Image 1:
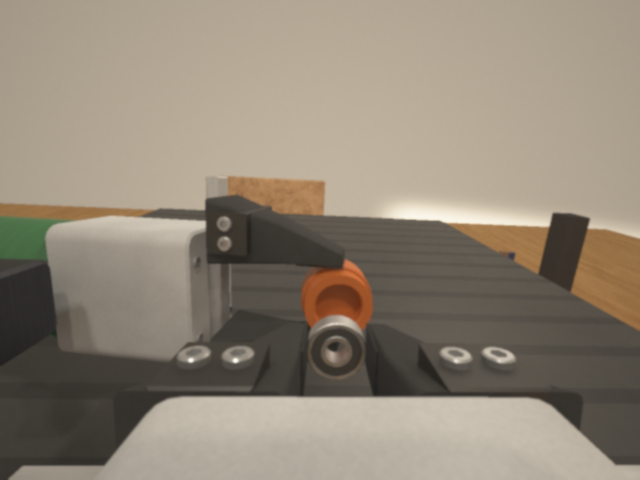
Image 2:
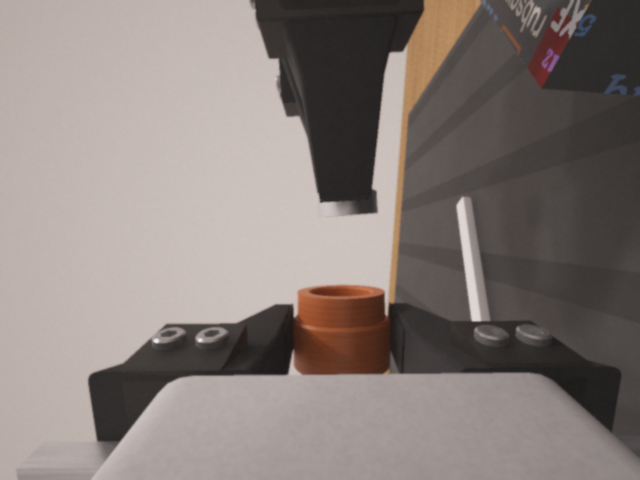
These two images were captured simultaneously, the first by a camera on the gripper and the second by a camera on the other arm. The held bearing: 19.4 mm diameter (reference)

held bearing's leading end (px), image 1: (335, 342)
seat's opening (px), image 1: (338, 308)
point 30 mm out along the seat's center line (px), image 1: (347, 343)
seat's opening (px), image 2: (340, 290)
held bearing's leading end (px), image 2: (347, 215)
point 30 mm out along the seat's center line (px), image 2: (339, 200)
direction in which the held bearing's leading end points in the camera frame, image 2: [0.07, 1.00, 0.05]
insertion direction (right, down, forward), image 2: [0.01, 1.00, 0.00]
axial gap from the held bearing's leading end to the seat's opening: 24.7 mm
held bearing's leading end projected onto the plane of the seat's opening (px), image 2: (348, 292)
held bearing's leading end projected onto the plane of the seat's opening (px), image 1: (330, 313)

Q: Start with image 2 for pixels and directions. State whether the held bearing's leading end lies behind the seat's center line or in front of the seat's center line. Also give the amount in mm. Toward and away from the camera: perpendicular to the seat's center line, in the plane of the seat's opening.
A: 3.3 mm in front

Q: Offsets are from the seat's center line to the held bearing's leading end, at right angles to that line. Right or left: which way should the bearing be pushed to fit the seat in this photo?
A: It should be pushed to the left.

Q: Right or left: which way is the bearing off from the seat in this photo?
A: It's off to the right.

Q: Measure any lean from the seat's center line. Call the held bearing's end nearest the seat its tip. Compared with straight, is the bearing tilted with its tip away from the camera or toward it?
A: It's tilted with its tip away from the camera.

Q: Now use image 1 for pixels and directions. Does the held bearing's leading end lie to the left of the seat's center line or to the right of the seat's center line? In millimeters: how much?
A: 3.9 mm left

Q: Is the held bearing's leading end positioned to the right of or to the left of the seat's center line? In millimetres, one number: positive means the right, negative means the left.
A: -3.9

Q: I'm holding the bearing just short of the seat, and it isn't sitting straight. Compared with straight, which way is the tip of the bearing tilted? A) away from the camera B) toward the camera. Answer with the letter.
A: A

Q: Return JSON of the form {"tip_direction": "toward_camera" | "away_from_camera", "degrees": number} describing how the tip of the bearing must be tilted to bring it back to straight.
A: {"tip_direction": "toward_camera", "degrees": 4}
